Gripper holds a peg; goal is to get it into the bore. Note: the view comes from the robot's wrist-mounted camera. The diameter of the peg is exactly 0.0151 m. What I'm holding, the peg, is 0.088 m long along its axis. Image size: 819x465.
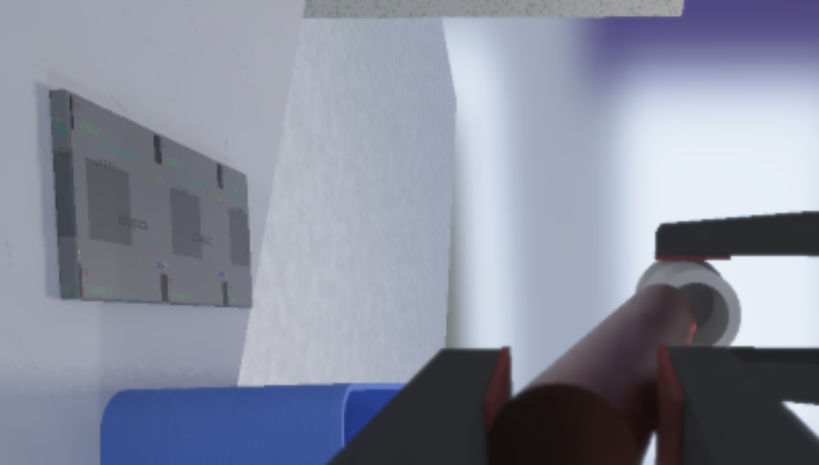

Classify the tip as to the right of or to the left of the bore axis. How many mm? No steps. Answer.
8.6 mm left
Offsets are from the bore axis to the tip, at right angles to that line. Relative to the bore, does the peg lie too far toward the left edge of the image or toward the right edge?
It lies too far toward the left edge.
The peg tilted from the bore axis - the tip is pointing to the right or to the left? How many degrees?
11 deg right
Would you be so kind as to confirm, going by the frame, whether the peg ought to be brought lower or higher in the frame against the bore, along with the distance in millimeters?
Lower, 1.0 mm
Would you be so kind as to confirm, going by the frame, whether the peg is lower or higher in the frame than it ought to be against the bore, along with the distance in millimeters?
Higher, 1.0 mm
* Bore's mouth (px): (695, 316)
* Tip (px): (660, 319)
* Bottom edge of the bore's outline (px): (694, 350)
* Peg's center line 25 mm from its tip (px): (644, 341)
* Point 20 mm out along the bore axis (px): (708, 332)
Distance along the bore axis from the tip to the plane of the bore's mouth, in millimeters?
Hard to tell from nearly end-on: roughly 7 to 25 mm. A look from the side would help.
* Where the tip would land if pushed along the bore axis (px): (656, 312)
